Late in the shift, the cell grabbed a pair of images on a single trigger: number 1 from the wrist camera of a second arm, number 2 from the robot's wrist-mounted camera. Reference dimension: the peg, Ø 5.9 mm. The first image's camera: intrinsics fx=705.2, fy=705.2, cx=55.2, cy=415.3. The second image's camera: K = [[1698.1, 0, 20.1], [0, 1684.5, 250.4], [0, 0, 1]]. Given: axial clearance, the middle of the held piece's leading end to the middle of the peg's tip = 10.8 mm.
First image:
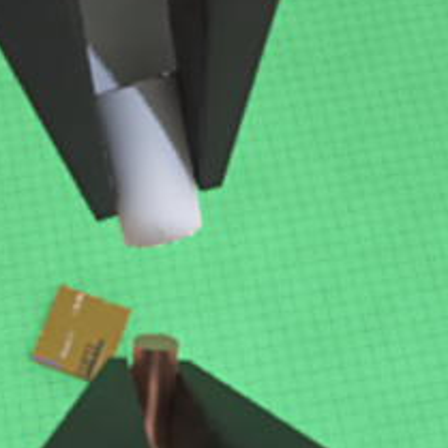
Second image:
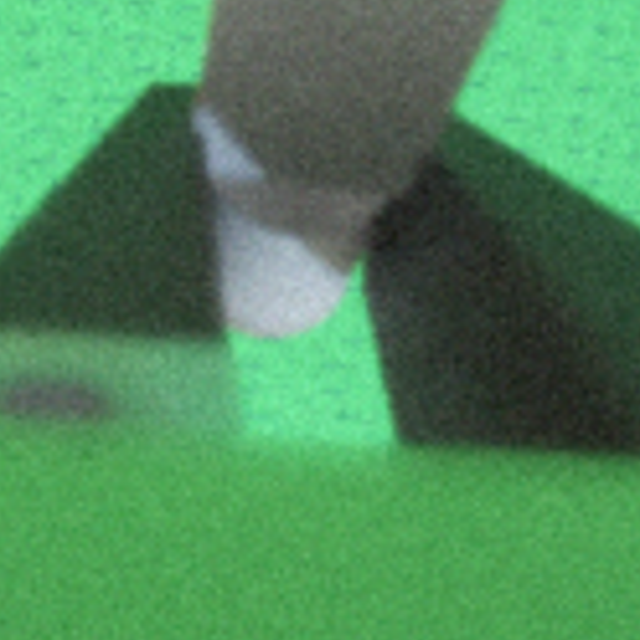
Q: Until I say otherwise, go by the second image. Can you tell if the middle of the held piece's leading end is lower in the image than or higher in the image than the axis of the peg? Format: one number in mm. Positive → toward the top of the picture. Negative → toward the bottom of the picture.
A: +11.6
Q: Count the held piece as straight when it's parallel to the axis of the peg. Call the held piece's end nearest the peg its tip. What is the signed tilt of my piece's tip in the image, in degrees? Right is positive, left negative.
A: 17°
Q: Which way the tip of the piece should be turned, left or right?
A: It should be turned to the left.
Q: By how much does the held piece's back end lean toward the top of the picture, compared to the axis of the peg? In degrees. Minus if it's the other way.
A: +1
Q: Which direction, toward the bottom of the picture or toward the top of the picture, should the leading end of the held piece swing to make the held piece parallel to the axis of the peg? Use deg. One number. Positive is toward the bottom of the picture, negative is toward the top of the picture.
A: -1
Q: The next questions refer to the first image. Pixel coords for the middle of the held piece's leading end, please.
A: (162, 233)
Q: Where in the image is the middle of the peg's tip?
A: (156, 341)
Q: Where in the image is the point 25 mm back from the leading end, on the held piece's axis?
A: (120, 31)
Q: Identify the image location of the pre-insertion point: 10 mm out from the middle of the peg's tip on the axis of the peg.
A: (163, 264)
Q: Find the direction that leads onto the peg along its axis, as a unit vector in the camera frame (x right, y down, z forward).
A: [-0.02, 0.88, 0.48]
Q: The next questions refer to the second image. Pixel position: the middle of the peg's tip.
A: (177, 466)
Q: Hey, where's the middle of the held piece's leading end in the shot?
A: (266, 260)
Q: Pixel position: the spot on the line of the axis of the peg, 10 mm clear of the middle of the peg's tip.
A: (231, 437)
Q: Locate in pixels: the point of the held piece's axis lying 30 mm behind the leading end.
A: (328, 57)
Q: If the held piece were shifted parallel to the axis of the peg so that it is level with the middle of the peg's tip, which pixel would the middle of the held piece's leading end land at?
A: (207, 305)
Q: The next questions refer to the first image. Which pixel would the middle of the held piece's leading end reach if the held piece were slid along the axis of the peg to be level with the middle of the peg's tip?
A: (155, 309)
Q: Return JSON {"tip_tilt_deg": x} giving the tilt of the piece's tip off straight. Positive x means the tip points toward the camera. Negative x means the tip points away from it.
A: {"tip_tilt_deg": -3}
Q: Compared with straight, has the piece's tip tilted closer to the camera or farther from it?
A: Farther from the camera.
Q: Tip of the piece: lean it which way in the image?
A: Left
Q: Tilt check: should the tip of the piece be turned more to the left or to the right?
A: left
